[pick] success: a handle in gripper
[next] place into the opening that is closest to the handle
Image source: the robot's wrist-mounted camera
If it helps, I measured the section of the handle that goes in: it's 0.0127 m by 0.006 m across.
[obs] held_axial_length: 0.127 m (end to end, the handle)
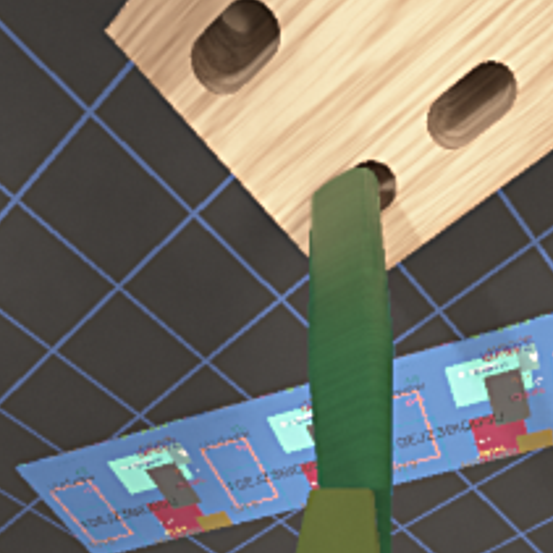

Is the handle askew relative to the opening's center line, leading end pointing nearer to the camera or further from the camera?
Nearer

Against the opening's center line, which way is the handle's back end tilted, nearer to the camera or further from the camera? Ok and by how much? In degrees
Further, 3°

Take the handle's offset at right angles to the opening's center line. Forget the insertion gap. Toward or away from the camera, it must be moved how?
Away from the camera

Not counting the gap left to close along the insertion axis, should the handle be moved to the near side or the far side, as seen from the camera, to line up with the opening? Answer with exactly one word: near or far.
far

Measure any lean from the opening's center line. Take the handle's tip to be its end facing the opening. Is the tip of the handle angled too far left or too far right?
Too far left

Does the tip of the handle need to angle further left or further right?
Further right

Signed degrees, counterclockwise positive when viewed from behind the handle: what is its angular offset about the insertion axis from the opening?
-10

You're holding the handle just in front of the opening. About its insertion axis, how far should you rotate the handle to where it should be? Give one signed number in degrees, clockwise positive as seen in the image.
-10°
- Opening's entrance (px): x=356, y=199
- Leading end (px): x=343, y=183
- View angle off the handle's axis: 26°
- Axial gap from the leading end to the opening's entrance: 0.9 mm
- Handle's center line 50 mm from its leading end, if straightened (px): x=338, y=341
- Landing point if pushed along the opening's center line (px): x=343, y=181
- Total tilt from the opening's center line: 3°
